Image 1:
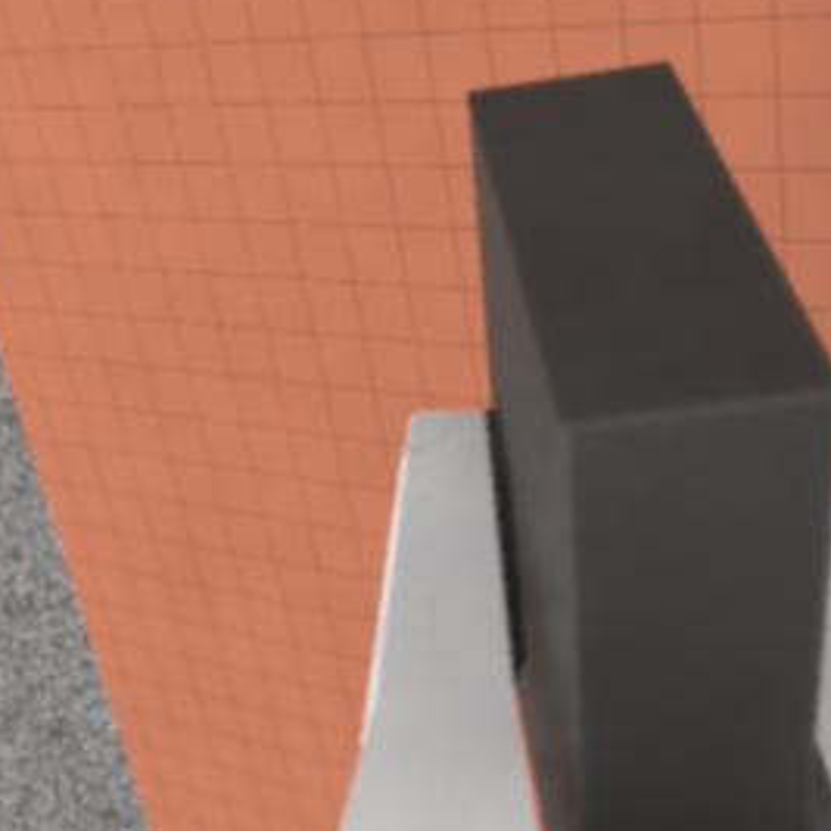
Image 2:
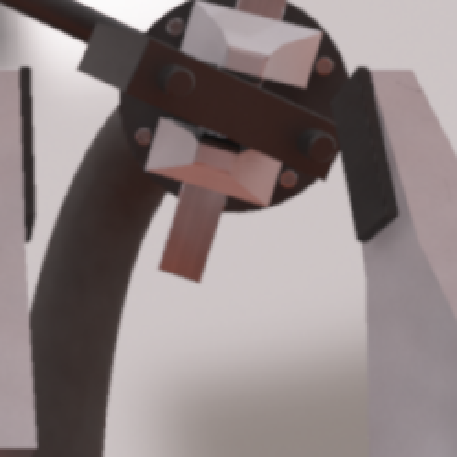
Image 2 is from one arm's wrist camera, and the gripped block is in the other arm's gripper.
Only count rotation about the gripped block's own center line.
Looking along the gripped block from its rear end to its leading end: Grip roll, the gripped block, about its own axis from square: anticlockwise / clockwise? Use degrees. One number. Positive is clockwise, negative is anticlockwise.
-9
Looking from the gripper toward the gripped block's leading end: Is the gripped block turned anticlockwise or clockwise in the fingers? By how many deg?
9° anticlockwise
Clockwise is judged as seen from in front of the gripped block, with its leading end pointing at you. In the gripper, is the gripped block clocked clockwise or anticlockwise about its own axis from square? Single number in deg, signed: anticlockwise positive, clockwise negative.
-9
